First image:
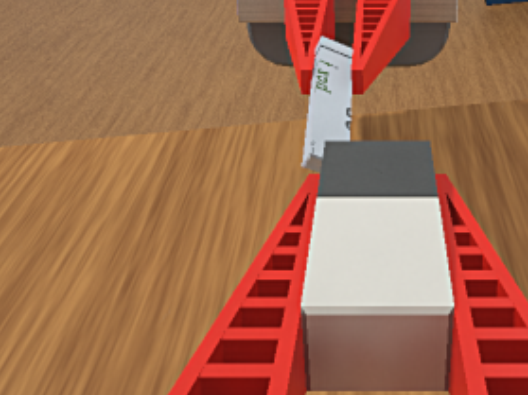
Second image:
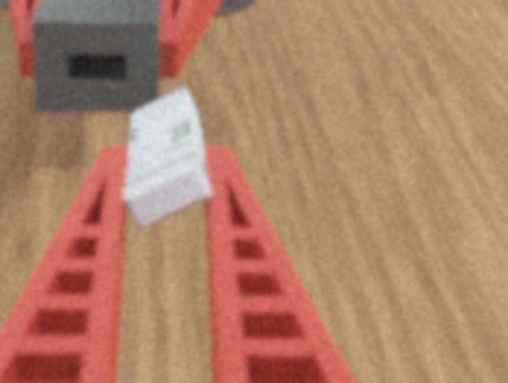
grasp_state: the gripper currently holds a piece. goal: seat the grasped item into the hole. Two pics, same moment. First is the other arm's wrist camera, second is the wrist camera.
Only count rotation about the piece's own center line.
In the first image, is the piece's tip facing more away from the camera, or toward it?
toward

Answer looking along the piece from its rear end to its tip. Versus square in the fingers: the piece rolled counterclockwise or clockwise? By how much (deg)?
counterclockwise, 26°
